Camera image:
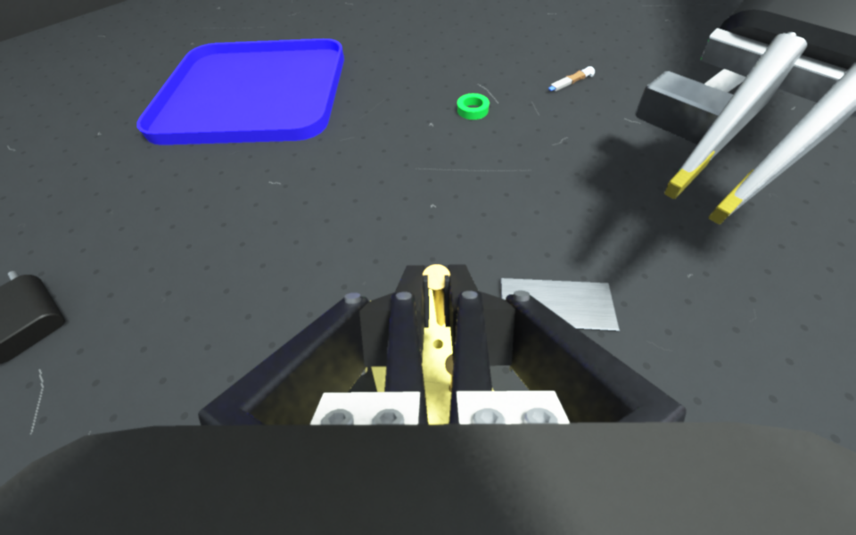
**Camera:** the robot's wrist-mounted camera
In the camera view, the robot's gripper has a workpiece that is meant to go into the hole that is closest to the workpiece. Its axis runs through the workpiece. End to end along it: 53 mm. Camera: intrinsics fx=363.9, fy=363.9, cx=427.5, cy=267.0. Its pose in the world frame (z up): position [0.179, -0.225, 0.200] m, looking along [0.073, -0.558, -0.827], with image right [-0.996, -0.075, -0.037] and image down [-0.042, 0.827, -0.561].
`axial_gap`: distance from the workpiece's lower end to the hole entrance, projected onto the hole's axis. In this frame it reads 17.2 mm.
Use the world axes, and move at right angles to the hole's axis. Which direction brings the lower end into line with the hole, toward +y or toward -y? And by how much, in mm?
+y, 2.4 mm

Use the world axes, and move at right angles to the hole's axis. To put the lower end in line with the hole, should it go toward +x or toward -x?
+x

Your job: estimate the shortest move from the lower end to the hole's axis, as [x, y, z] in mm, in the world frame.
[1.7, 2.4, 0.0]

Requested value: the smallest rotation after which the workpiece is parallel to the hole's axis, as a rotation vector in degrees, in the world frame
[6, -1, 0]

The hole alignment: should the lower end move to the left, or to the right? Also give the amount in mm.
left, 1.9 mm

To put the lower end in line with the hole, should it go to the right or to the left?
left

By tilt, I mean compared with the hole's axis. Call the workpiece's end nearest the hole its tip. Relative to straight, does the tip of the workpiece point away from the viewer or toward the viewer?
away

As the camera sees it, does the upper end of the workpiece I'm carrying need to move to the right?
Yes

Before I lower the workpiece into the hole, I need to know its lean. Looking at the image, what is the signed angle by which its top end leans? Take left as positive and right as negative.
2°

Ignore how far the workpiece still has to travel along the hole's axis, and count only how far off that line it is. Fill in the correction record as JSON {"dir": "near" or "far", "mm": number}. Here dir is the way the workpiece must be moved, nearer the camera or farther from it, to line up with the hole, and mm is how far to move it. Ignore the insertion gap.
{"dir": "near", "mm": 2.3}

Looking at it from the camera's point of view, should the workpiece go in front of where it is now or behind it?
front

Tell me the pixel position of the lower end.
(441, 325)

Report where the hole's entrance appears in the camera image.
(438, 344)

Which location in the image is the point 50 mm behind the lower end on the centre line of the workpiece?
(436, 280)

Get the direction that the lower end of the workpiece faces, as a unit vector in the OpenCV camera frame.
[0.07, 0.48, 0.88]

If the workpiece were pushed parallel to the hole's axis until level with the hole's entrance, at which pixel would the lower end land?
(441, 339)
